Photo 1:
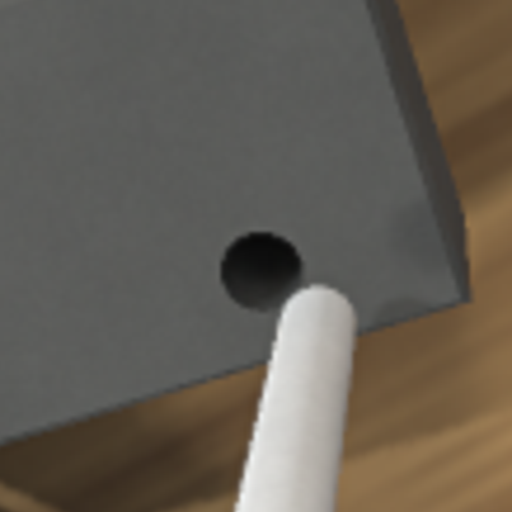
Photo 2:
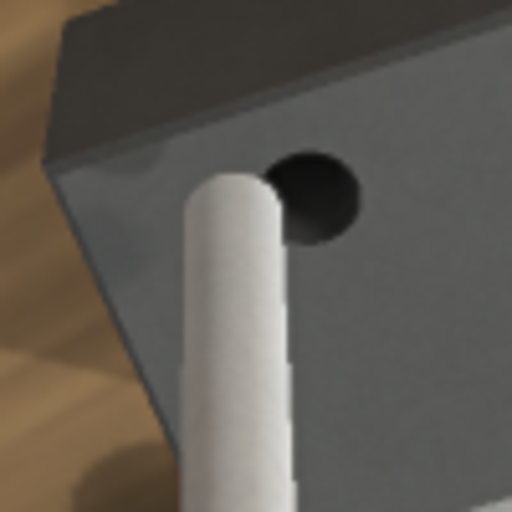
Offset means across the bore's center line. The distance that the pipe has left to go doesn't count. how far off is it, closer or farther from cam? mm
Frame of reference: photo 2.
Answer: closer, 2.7 mm
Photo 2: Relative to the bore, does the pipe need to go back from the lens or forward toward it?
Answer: Back from the lens, 2.7 mm.
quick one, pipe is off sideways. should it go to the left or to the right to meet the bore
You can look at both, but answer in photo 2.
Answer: to the right
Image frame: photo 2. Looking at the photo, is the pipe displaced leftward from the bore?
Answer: Yes
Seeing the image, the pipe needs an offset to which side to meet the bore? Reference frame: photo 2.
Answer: The right
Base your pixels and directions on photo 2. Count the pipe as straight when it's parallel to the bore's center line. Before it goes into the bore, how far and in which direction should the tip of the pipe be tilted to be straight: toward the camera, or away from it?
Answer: 5° away from the camera
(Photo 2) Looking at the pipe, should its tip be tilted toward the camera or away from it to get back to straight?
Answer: away
